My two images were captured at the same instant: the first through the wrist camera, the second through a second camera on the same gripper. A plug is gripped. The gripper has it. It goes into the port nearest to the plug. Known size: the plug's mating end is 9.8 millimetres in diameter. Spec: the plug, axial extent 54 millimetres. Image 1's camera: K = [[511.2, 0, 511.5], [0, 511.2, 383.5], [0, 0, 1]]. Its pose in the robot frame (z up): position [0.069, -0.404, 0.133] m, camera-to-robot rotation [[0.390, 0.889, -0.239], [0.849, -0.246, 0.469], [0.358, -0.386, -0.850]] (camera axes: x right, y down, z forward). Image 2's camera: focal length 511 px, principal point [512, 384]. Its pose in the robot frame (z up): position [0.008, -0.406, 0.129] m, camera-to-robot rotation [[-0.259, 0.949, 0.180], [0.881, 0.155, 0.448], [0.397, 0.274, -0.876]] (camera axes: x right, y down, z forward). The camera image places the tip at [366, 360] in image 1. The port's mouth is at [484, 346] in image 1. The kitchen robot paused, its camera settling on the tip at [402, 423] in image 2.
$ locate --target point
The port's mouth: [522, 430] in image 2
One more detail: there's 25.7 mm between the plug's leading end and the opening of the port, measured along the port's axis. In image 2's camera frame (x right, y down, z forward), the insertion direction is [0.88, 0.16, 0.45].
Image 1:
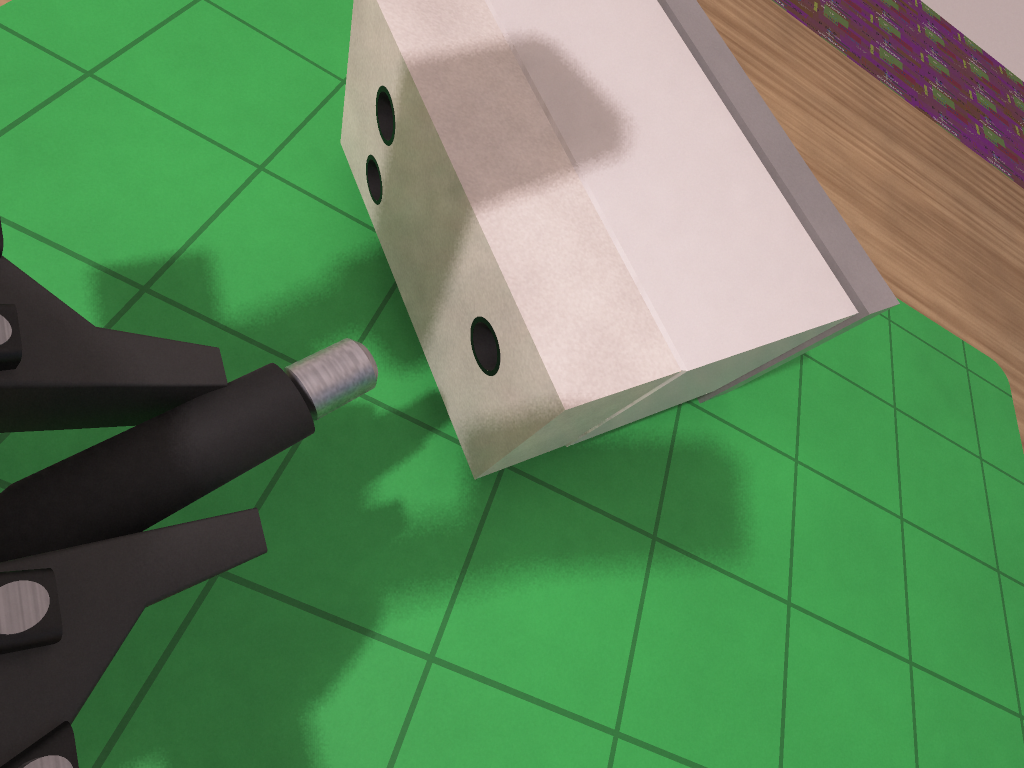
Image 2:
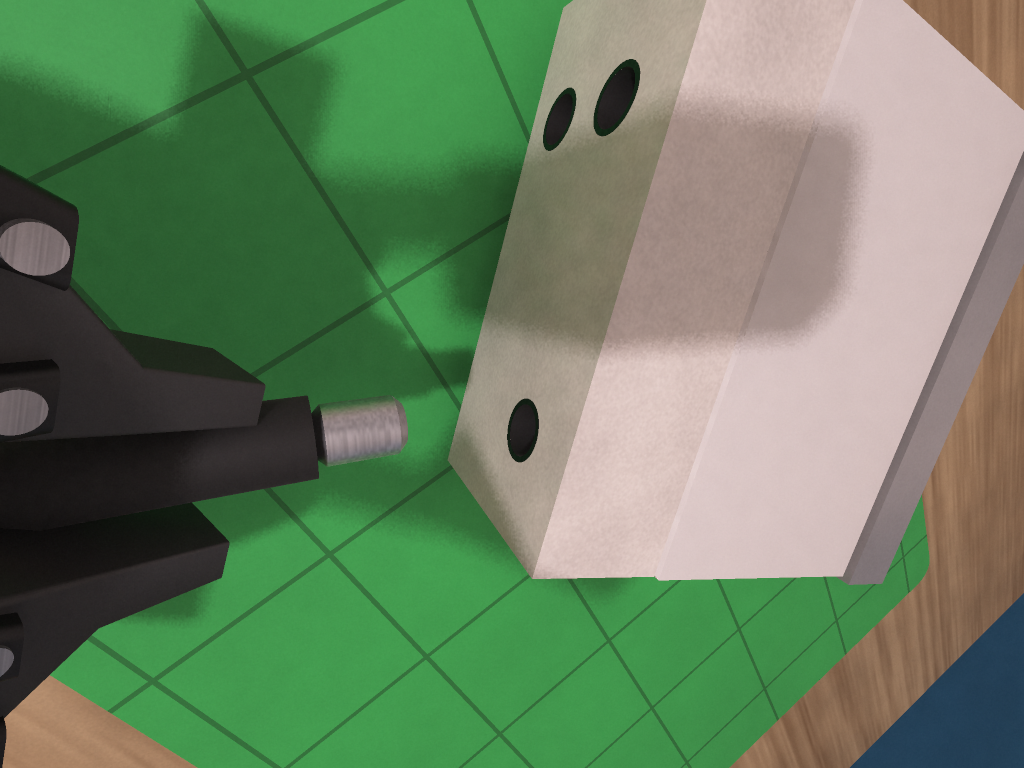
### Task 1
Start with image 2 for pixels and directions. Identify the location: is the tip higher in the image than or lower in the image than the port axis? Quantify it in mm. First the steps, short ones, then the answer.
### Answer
Tip at [402, 423], port at [522, 430]
Gap along the axis ≈ 25.7 mm
Pushed straight in, it lands at [536, 439]
Its miss has a component of 7.6 px toward the bottom of the picture
Scale that way ≈ 5.2 px/mm
Offset = 7.6 / 5.2 = 1.5 mm
Final answer: Lower, 1.5 mm
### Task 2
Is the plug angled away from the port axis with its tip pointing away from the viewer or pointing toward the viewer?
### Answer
Toward
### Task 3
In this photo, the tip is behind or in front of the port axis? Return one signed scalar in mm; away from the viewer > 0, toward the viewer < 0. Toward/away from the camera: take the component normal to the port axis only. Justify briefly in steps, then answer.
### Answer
Image 2: tip at [402, 423], port at [522, 430]
Image 1: tip at [366, 360], port at [484, 346]
Let g be the gap along the axis, d the offset away from image 2's camera, and s the offset downward in image 2
s ≈ 1.5 mm
In image 2 it looks 19.7 mm out along the axis: 0.88 g + 0.48 d = 19.7
In image 1 it looks -2.5 mm across the axis (down is positive): 0.63 d + 0.78 s = -2.5
Solving: g = 25.6 mm, d = -5.8 mm
Final answer: -5.8
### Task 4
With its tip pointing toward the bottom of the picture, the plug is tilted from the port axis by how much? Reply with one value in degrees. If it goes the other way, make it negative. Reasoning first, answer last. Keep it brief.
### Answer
Tip at [402, 423]
30 mm back along its center line: [192, 455]
If it were straight, that would be at [192, 397]
The difference has a component of 59.0 px toward the bottom of the picture
At about 7.22 px/mm, that's 59.0 / 7.22 = 8.2 mm
Its tail end leans asin(8.2 / 30) = 16° that way, so its tip points toward the top of the picture
Final answer: -16
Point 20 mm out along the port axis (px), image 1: [392, 368]
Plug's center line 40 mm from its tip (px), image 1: [108, 494]
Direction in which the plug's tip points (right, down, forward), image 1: [0.70, -0.47, 0.54]
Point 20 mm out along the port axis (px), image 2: [425, 417]
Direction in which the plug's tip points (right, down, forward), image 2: [0.90, -0.12, 0.41]
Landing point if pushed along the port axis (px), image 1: [493, 331]
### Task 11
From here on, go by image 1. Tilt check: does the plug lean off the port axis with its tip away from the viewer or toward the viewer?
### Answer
Away
